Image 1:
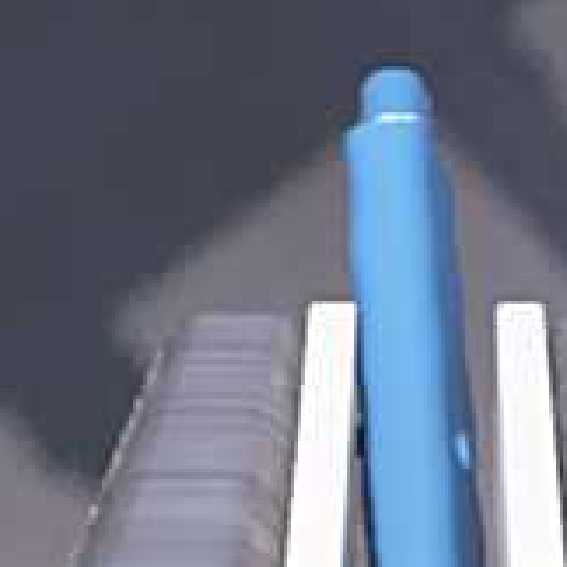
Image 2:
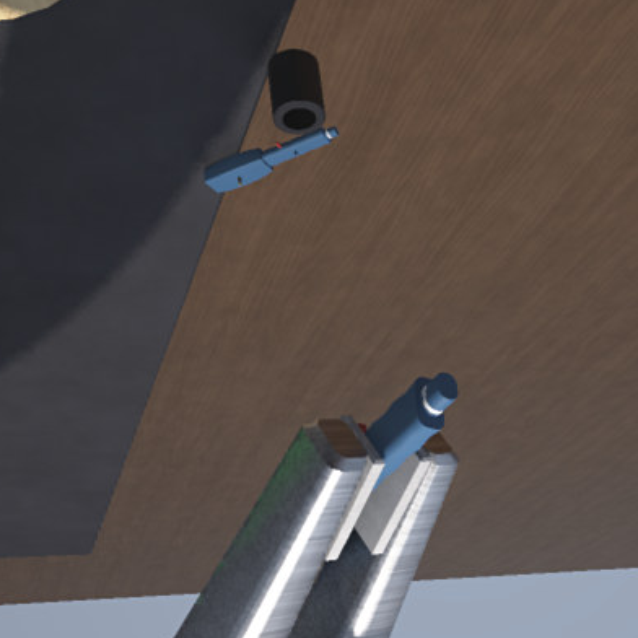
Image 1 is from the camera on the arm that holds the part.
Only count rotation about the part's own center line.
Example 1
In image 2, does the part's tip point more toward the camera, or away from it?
Toward

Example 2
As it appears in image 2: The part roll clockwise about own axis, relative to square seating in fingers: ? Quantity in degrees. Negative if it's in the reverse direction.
16
